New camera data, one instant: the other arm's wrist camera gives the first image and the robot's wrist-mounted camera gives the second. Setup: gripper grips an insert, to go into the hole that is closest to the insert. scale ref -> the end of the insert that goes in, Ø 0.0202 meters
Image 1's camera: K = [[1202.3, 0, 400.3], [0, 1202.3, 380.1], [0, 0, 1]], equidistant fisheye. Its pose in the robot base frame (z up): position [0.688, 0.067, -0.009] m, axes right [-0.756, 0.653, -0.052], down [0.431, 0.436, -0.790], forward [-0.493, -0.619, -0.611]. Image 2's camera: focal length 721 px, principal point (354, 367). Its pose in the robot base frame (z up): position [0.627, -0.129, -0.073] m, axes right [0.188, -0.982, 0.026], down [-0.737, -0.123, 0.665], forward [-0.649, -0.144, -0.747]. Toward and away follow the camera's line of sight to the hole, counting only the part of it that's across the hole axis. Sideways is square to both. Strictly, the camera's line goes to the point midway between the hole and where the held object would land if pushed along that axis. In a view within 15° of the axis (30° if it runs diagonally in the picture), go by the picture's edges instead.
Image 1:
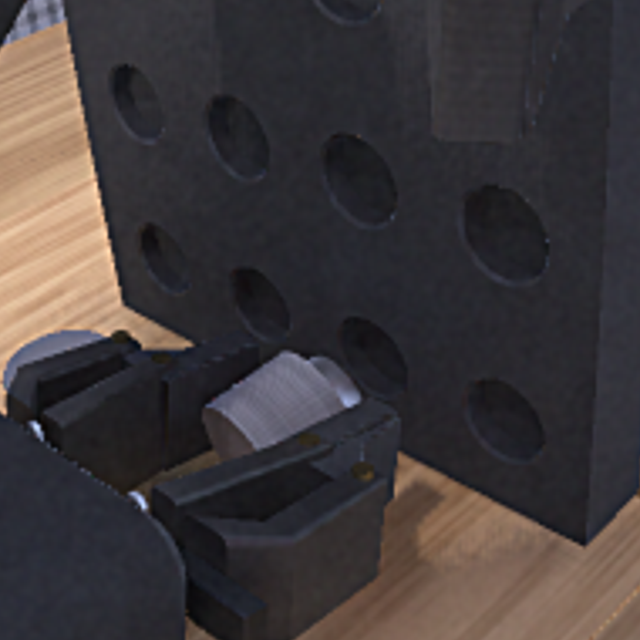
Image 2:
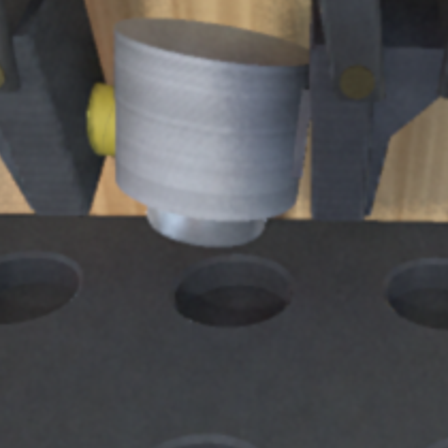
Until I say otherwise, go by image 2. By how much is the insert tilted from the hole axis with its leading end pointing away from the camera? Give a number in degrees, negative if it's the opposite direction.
-7
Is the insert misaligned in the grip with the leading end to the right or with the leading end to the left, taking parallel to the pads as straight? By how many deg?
8° left
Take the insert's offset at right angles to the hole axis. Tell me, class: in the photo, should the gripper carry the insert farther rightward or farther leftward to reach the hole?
It should carry it farther rightward.
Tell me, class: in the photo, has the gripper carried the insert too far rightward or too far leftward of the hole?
It has carried it too far leftward.
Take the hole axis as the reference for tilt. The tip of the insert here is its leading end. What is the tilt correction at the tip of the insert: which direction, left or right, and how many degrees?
Right, 9°
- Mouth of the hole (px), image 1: (371, 359)
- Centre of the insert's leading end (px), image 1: (339, 389)
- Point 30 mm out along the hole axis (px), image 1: (286, 421)
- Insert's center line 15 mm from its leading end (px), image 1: (291, 425)
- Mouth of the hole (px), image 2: (232, 288)
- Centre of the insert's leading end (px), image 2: (206, 223)
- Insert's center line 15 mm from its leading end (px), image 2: (212, 137)
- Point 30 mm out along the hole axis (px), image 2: (219, 137)
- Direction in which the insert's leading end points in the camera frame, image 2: [-0.17, 0.83, 0.53]
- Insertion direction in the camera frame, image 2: [-0.04, 0.75, 0.66]
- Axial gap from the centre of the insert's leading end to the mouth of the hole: 15.0 mm
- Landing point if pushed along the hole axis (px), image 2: (214, 292)
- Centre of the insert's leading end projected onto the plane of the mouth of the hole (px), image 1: (381, 359)
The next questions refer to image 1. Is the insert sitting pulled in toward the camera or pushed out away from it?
Pulled in toward the camera, 3.4 mm.
